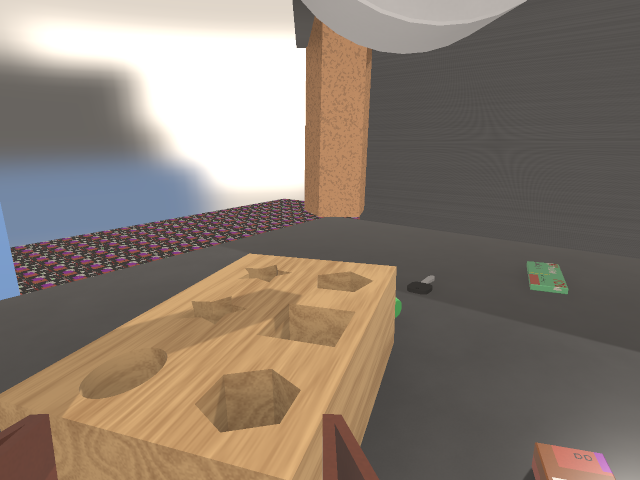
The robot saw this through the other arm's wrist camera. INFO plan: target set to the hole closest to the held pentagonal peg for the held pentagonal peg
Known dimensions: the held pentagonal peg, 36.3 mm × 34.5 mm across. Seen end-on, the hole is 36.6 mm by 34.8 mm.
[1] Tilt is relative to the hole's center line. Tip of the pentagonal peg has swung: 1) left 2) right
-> 1
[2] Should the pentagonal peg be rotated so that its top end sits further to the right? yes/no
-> no
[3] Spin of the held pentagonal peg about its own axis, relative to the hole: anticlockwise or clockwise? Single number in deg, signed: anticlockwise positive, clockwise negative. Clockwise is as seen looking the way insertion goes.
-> 23.4
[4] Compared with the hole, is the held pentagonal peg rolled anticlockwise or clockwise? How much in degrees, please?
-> Anticlockwise, 23.4°
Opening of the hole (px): (342, 281)
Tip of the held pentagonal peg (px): (335, 211)
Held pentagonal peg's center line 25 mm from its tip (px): (336, 168)
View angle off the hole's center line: 69.6°
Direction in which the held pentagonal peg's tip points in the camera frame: [-0.02, 0.96, 0.26]
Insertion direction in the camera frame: [0.02, 0.97, 0.25]
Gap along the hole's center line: 43.9 mm
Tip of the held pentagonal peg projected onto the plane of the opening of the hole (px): (335, 281)
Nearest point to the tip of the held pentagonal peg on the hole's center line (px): (342, 211)
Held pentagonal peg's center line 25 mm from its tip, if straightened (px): (335, 168)
